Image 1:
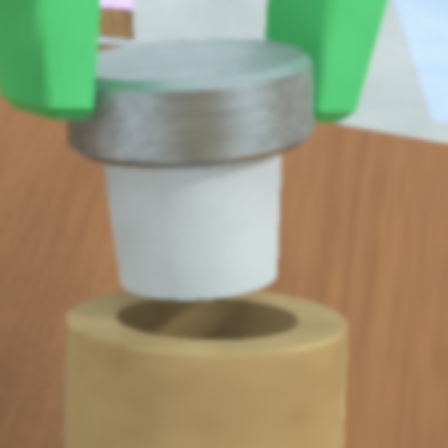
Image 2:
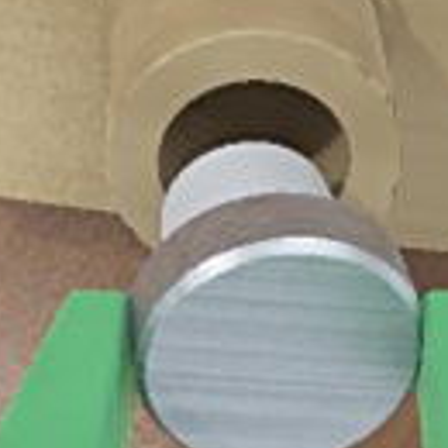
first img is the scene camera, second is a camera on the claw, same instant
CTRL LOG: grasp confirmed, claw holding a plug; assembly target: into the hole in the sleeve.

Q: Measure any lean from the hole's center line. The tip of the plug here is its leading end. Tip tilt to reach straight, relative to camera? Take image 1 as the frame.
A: 3.9° toward the camera.
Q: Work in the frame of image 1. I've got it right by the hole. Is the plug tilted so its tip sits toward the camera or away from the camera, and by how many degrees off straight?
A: Tip away from the camera, 3.9°
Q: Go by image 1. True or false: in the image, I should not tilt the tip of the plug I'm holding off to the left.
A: False
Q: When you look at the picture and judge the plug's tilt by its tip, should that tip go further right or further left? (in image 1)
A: The tip should go further left.
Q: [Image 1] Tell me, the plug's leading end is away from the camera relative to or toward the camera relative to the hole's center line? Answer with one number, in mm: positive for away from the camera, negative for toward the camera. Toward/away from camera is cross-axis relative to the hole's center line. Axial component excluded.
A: 4.1
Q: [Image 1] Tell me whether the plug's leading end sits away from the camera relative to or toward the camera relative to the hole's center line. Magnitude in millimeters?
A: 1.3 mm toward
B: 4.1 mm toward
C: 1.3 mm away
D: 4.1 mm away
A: D
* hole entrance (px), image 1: [207, 317]
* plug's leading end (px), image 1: [198, 276]
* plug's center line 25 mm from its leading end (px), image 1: [187, 65]
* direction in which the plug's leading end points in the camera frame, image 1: [0.05, 0.95, 0.30]
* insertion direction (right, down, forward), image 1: [-0.02, 0.97, 0.24]
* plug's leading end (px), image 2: [246, 215]
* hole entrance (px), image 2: [254, 163]
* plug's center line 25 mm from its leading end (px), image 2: [282, 360]
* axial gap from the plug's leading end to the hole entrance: 3.9 mm
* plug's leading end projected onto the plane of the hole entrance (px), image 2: [245, 194]
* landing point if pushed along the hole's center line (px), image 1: [197, 309]
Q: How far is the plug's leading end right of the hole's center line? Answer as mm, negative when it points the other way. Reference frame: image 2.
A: -1.2
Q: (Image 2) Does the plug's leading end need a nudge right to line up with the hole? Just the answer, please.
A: yes
